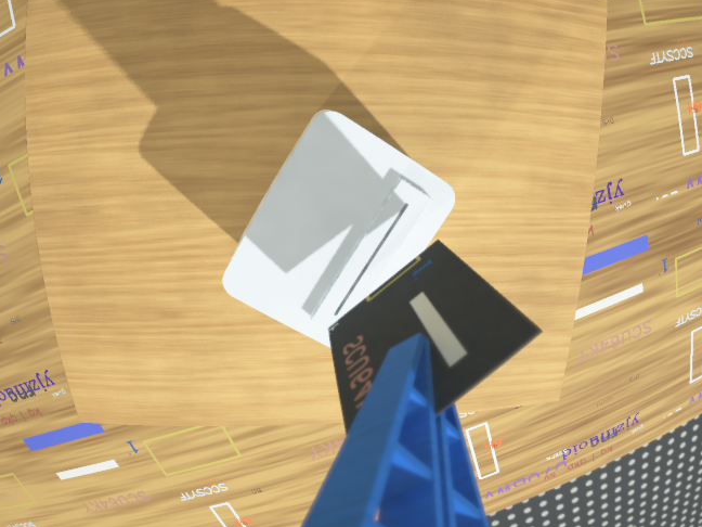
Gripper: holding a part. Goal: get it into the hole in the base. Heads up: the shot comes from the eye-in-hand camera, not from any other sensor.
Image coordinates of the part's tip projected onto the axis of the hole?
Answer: x=374, y=272

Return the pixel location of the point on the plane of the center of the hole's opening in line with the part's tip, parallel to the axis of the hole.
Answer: x=378, y=272

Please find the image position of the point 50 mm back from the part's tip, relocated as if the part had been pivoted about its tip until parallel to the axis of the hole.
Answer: x=408, y=346

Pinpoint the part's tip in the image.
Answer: x=382, y=284

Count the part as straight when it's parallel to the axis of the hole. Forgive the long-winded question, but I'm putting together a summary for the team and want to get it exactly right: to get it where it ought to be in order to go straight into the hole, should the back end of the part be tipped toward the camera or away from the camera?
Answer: Away

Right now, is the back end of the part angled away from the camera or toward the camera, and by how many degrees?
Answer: Toward the camera, 2 degrees

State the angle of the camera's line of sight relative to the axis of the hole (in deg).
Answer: 19 deg

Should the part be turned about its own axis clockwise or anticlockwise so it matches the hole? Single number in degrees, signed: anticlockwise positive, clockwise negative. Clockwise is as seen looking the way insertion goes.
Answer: 19

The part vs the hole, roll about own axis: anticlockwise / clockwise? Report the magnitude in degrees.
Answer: Clockwise, 19 deg

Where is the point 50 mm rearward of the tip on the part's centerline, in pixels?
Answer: x=411, y=340

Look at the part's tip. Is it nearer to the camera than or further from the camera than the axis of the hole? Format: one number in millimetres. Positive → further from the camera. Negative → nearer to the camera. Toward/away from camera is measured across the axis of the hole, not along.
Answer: 5.9

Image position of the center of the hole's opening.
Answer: x=370, y=261
